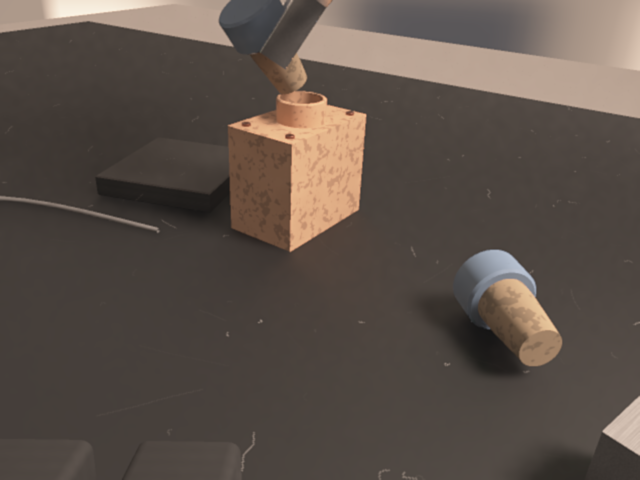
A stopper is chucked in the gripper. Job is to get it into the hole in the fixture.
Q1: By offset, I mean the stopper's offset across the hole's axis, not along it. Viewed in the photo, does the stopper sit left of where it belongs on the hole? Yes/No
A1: Yes
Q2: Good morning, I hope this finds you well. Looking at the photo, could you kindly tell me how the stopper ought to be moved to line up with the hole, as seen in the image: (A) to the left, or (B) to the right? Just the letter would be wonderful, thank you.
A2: B
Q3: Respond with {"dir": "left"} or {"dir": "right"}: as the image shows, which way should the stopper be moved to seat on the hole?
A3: {"dir": "right"}
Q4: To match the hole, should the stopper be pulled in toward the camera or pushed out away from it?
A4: Pulled in
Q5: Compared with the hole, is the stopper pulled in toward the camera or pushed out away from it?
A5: Pushed out
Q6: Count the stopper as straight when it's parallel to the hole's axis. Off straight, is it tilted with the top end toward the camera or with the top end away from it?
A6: Top toward
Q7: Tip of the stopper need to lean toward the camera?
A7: Yes
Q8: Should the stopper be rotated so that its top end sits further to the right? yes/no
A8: yes
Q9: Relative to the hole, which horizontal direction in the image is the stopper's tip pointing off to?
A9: Right
